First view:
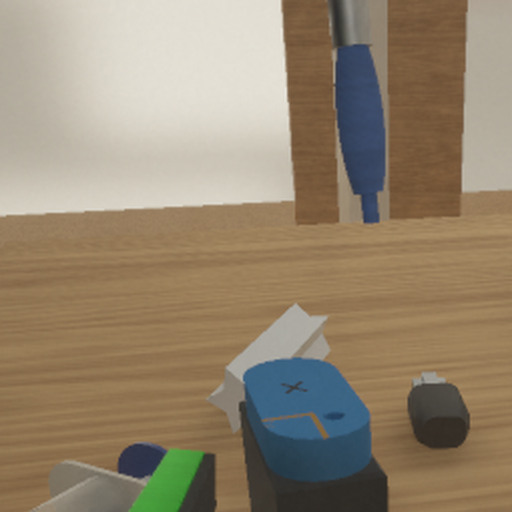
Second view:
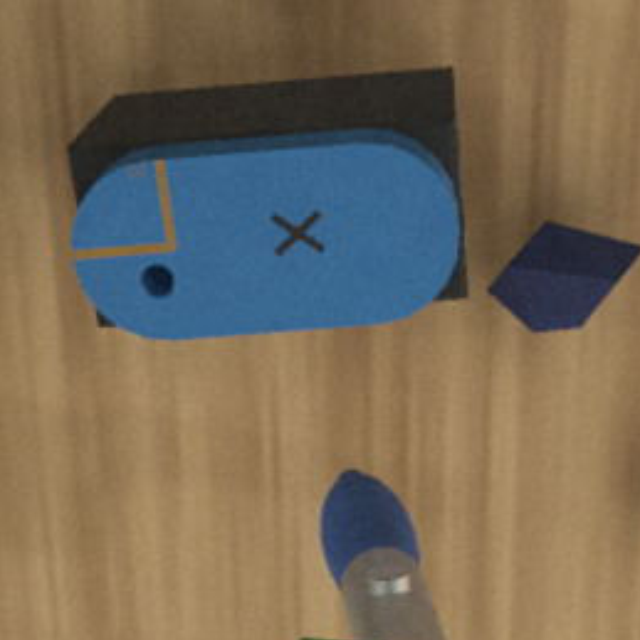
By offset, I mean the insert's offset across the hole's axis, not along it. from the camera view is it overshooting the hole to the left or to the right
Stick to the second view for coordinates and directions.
to the right
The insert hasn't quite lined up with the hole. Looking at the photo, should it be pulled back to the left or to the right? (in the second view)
It should be pulled back to the left.
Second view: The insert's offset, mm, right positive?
28.2 mm
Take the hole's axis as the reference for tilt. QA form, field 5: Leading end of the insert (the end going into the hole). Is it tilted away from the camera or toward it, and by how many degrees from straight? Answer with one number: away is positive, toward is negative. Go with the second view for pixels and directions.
6°
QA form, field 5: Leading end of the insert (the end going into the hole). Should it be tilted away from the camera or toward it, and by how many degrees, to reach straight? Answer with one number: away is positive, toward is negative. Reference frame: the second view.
-6°
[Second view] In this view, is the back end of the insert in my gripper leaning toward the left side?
No
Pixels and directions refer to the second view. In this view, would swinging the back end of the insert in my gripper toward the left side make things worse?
No
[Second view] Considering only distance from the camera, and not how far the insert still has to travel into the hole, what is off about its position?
It is too far from the camera
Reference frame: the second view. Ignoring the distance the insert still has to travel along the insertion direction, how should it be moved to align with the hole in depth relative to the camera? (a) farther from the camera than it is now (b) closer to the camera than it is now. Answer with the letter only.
b
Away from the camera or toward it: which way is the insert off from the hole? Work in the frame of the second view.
away
